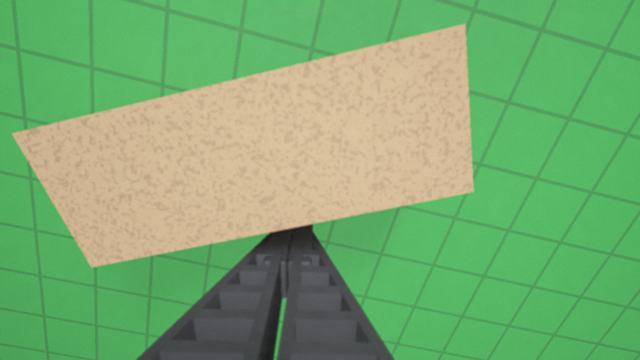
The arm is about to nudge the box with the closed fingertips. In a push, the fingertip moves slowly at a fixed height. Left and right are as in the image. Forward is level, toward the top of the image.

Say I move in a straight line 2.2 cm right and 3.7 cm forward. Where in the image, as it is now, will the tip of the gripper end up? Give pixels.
(350, 153)

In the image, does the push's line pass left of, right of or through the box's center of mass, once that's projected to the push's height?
Right of it

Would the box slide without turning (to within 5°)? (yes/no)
no

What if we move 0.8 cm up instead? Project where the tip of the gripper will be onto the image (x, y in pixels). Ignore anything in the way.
(292, 248)

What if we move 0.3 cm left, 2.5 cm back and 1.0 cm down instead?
(290, 272)

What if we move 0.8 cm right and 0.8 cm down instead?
(314, 227)
